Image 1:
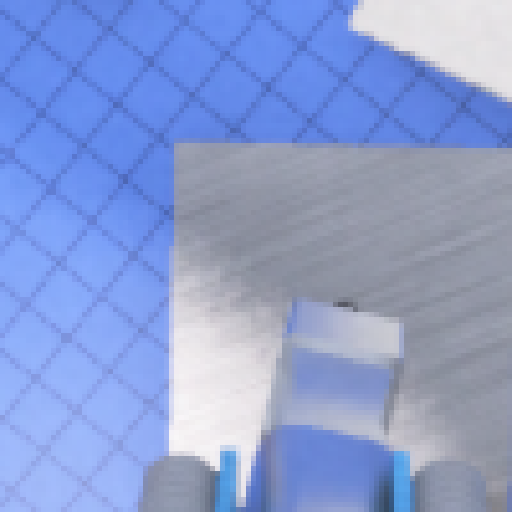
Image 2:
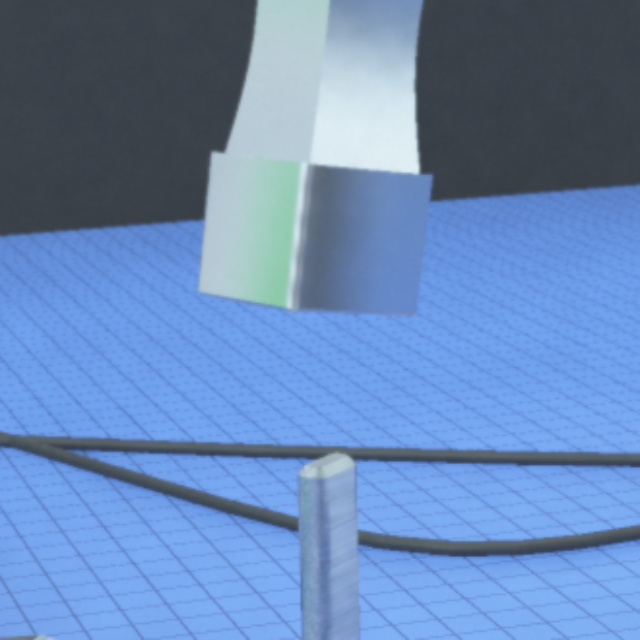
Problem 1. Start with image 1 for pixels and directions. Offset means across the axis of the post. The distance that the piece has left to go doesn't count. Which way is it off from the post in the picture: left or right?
Left
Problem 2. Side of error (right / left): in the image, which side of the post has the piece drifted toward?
Left
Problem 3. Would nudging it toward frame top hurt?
Yes
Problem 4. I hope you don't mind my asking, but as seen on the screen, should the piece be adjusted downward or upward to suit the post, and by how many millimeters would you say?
Downward, 5.6 mm
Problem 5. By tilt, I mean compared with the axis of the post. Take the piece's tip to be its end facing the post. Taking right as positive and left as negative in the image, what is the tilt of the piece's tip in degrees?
2°
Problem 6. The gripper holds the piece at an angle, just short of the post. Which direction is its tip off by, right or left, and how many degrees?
Right, 2 degrees
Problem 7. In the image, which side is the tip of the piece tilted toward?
Right
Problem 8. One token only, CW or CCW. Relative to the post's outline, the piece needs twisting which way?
CCW
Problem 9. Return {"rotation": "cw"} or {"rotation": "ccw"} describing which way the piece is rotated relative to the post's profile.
{"rotation": "cw"}
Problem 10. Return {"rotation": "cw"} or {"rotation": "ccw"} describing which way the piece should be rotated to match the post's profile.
{"rotation": "ccw"}
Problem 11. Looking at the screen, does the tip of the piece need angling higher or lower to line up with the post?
Lower
